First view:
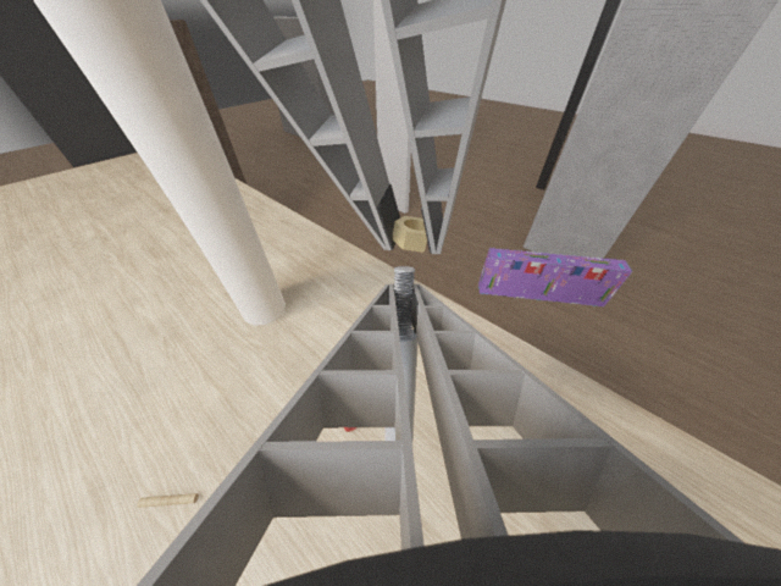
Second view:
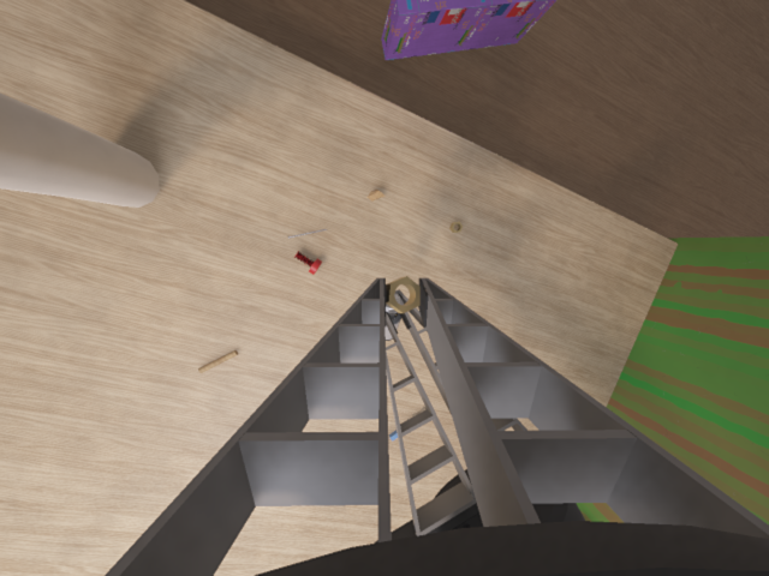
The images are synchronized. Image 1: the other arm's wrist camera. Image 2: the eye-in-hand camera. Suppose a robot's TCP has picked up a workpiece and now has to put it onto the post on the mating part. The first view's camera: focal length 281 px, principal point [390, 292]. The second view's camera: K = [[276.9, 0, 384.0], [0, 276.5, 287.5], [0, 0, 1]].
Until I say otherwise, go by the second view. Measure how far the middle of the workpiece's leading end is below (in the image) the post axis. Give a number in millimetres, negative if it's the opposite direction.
-0.2

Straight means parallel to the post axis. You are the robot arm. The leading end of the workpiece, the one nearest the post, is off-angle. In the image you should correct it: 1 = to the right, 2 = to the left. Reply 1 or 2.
1

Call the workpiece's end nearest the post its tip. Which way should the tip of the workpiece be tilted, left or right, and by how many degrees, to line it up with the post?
Right, 15.2 degrees

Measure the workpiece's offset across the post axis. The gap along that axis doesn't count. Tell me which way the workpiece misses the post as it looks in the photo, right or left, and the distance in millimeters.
Right, 3.3 millimeters

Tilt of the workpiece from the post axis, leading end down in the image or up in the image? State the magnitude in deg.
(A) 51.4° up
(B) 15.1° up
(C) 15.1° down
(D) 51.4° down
B

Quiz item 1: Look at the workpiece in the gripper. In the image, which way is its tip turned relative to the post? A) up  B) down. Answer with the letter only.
A
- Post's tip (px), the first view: [404, 268]
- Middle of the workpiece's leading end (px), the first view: [412, 242]
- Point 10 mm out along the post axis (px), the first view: [405, 247]
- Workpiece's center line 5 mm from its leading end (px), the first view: [414, 232]
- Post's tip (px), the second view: [392, 301]
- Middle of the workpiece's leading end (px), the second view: [399, 294]
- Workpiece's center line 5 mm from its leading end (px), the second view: [402, 294]
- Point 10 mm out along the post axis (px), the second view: [393, 296]
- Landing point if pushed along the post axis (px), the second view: [398, 300]
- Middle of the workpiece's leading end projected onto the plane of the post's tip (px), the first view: [411, 269]

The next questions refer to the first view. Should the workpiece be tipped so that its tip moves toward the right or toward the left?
Its tip should move toward the right.

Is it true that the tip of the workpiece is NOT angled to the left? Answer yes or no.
no

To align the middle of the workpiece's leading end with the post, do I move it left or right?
Left
